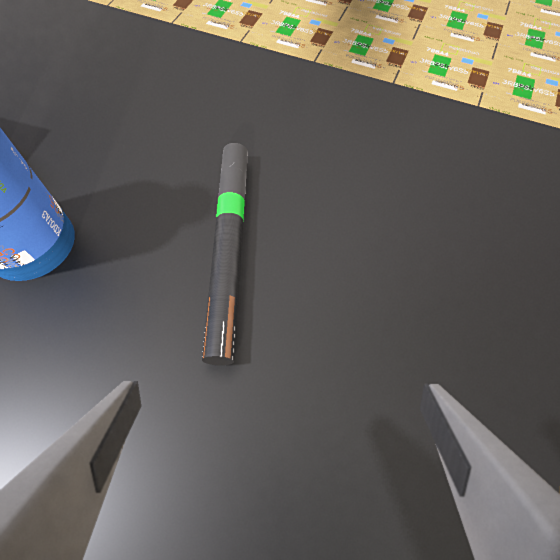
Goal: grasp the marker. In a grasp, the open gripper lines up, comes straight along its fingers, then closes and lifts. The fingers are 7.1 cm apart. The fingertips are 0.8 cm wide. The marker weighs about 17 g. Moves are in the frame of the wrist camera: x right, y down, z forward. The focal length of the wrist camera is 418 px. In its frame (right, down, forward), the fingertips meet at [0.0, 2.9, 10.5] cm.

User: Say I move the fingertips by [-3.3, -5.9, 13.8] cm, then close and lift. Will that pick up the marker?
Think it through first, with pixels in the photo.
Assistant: Open fingertips: [162, 227] and [283, 228]
Their height above the table: 1.0 cm
Way in: clear.
The fingers overlap it by 1.4 cm from their tips.
Width at the pads: 1.5 cm
Once gripped, the pads press on it head-on.
Weight: about 17 g
Center of mass: [227, 241]
The pads can hold that.
Answer: Yes
